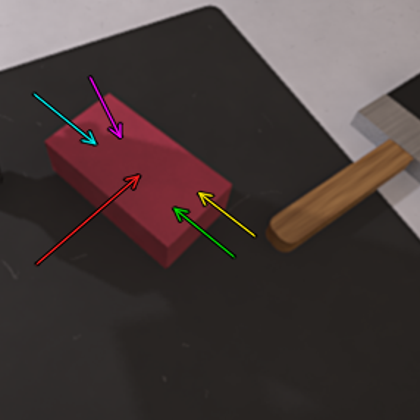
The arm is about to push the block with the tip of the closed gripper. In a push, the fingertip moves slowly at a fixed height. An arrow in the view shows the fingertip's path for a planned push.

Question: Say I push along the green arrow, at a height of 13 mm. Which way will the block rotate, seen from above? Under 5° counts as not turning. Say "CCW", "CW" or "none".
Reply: none

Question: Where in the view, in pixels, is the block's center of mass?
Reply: [136, 176]
